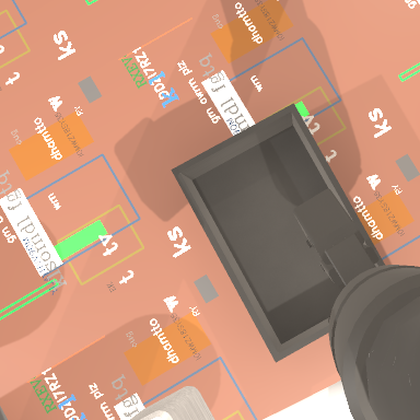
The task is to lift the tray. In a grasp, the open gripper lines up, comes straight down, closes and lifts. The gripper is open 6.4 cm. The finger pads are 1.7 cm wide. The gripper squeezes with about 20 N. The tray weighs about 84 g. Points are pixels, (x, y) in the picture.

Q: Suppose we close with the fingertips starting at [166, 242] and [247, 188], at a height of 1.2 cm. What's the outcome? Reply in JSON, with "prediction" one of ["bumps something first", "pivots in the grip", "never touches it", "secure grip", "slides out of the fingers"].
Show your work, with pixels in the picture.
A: Way in: clear.
The fingers overlap it by 2.5 cm from their tips.
Width at the pads: 0.4 cm
Once gripped, the pads press on it head-on.
Weight: about 84 g
Center of mass: [286, 232], 5.5 cm horizontally from the middle of where it's gripped
The pads can hold that.
Answer: {"prediction": "secure grip"}
